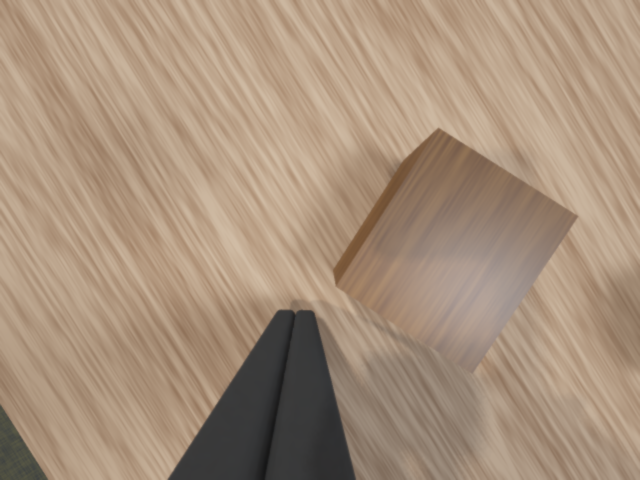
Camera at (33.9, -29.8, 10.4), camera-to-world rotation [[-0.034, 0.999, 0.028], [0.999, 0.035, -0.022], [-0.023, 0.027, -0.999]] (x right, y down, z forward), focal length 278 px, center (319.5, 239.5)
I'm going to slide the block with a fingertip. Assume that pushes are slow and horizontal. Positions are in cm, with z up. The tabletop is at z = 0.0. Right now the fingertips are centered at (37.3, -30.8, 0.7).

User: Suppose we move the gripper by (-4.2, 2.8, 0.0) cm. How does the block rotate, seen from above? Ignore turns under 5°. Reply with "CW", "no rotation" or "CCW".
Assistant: CW

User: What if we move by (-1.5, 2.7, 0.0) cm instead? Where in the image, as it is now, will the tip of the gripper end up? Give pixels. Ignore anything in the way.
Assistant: (375, 287)

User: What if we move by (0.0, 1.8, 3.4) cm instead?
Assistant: (356, 381)

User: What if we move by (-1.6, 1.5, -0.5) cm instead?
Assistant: (338, 280)

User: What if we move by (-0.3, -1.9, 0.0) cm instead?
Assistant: (243, 315)
